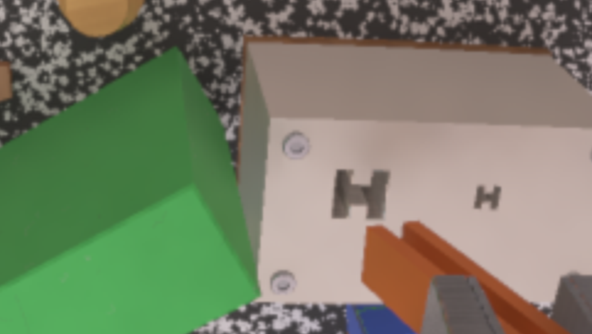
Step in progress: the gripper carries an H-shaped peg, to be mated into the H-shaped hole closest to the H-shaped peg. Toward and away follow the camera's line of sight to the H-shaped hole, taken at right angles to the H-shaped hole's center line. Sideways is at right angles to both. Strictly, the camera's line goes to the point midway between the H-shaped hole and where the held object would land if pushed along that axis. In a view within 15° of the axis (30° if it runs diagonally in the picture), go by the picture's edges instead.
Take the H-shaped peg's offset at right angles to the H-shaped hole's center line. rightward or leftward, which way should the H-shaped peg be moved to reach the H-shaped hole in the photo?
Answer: leftward
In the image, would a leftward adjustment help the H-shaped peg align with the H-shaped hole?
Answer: Yes
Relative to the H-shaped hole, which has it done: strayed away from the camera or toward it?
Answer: toward
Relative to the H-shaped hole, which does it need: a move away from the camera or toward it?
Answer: away
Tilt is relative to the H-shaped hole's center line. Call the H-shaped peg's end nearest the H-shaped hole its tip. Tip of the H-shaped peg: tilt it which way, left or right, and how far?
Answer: 17° to the right
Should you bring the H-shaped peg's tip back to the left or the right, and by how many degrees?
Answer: The right, 17°
